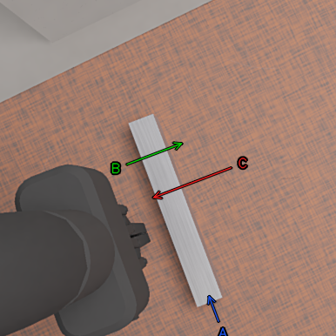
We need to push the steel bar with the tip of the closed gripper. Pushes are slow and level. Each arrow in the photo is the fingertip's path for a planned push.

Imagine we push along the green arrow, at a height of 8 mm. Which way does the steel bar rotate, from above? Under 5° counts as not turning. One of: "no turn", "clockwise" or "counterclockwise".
clockwise

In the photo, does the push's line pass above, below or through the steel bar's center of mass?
Above it

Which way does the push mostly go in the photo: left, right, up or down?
right

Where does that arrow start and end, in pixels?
From (126, 164) to (181, 143)
